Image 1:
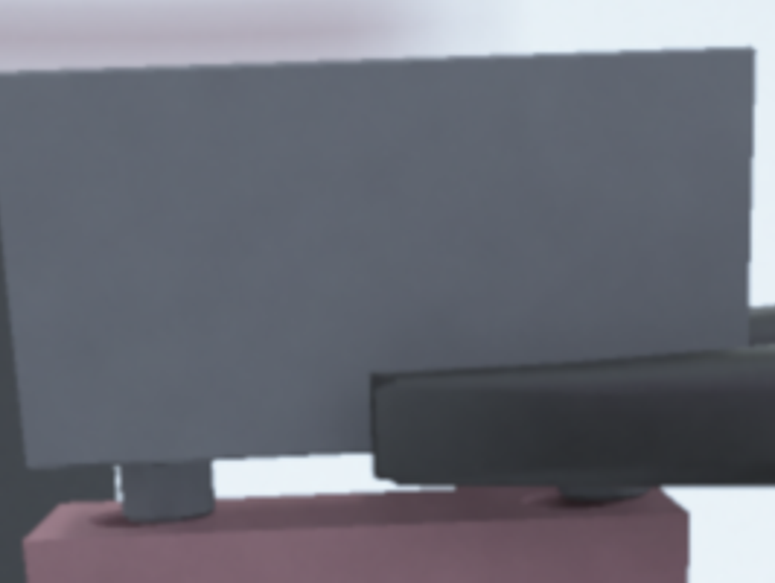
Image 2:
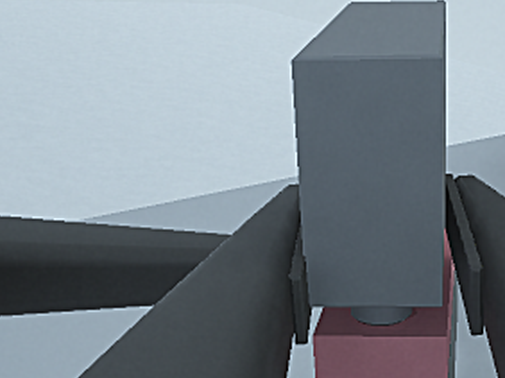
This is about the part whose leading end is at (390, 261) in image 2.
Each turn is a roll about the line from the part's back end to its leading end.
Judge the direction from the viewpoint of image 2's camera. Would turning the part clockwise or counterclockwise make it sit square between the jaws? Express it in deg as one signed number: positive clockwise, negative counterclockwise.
-5
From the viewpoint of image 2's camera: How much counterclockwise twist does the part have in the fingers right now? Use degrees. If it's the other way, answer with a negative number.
-5
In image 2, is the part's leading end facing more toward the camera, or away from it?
away
